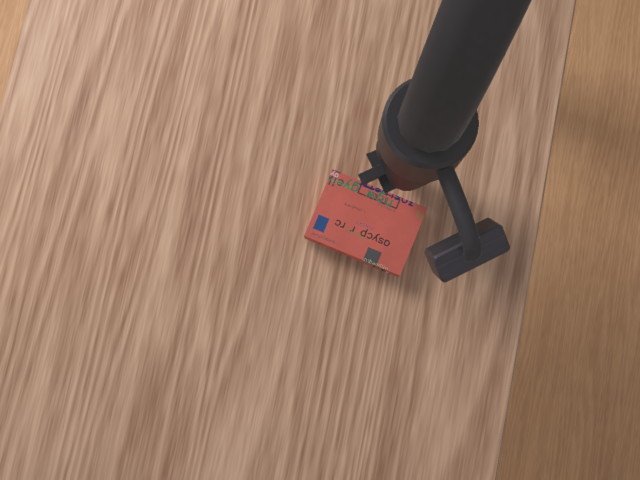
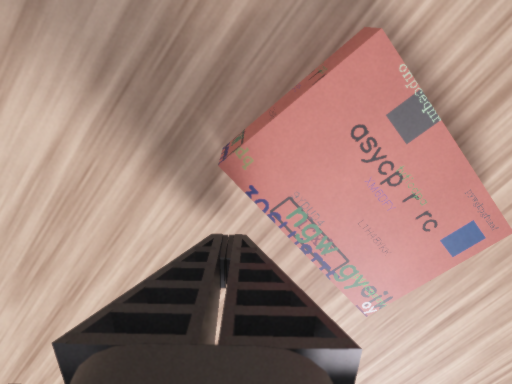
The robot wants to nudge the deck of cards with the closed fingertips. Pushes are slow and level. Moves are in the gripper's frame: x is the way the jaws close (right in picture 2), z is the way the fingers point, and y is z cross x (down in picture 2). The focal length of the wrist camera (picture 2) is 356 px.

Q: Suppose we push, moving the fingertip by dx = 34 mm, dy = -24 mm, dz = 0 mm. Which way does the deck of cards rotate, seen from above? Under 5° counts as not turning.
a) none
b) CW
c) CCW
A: b

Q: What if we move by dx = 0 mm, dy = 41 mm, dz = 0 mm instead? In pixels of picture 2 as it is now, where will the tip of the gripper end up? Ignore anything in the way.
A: [229, 321]
